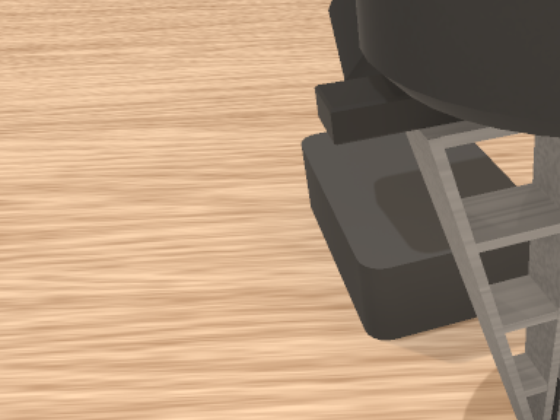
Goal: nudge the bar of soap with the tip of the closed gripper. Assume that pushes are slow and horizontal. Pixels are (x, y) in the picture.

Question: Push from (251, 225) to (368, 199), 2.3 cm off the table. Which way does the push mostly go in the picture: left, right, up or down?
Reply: right

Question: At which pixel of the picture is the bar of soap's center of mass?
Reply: (412, 210)

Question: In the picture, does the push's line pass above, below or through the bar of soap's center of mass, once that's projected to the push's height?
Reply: Through it

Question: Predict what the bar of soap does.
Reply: It slides along with almost no turn.
